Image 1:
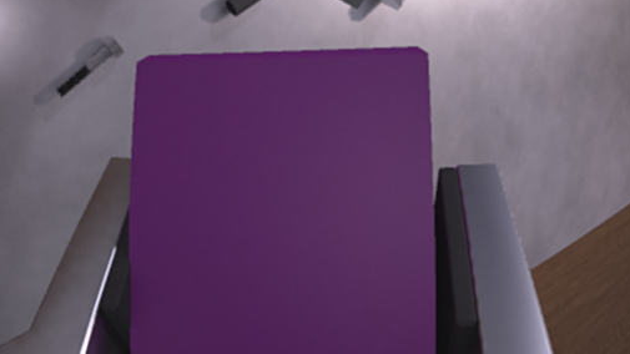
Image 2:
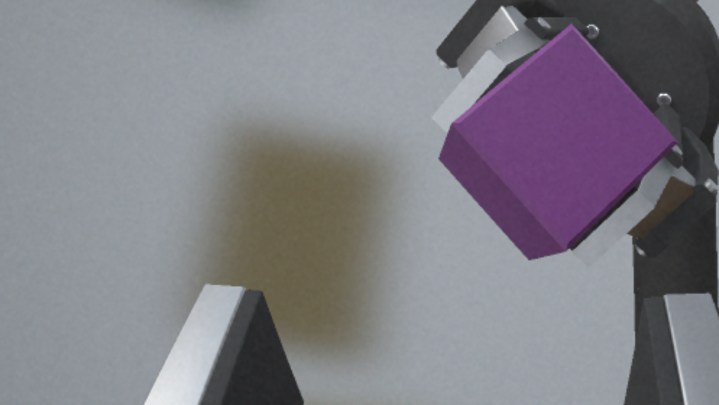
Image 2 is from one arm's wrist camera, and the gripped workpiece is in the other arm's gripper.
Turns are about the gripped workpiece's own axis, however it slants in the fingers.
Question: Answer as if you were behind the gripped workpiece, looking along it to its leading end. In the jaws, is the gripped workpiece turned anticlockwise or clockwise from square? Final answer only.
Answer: anticlockwise
